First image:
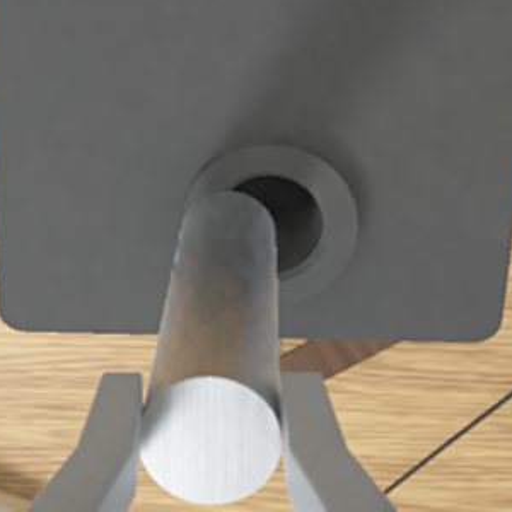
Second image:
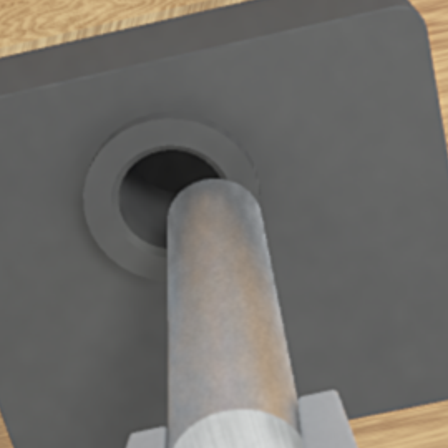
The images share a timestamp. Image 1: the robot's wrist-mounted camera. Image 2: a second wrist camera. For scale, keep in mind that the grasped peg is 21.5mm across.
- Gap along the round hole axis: 0.010 m
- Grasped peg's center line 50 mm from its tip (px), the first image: [218, 342]

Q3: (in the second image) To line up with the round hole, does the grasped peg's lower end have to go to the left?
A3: Yes
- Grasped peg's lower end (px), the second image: [214, 221]

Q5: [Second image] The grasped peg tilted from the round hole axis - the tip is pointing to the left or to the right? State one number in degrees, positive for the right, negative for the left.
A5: -4
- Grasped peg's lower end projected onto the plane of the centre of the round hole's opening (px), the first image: [227, 217]

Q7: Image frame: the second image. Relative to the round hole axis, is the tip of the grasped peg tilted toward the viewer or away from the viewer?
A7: Toward
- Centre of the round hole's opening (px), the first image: [269, 228]
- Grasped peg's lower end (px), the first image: [228, 236]
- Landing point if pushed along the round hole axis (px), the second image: [215, 204]
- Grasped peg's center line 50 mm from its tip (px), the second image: [227, 348]
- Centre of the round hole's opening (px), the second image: [172, 202]
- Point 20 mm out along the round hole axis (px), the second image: [167, 239]
